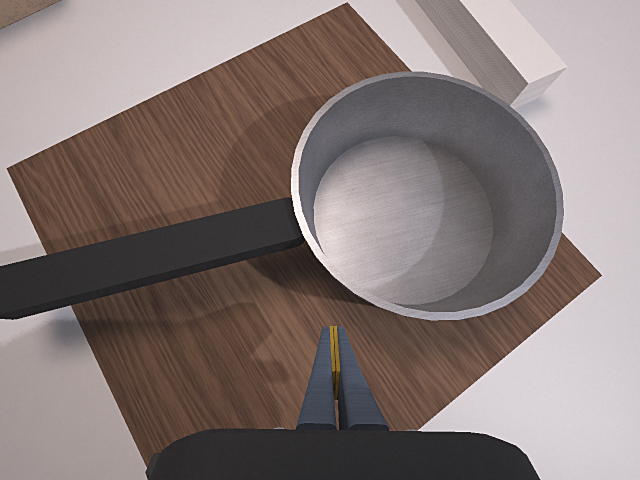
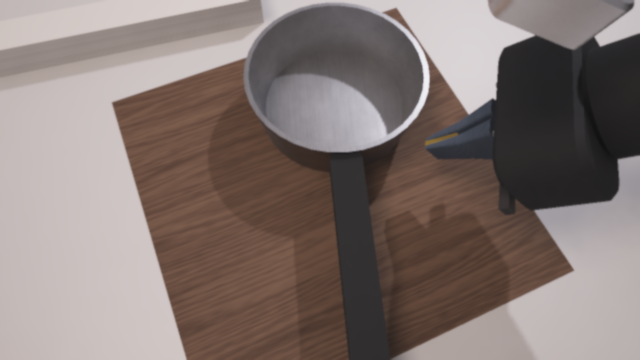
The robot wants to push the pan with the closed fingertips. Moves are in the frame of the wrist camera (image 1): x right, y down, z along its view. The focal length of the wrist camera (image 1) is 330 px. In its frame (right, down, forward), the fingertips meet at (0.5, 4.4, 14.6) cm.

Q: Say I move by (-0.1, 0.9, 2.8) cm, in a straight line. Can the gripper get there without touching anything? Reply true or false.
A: true
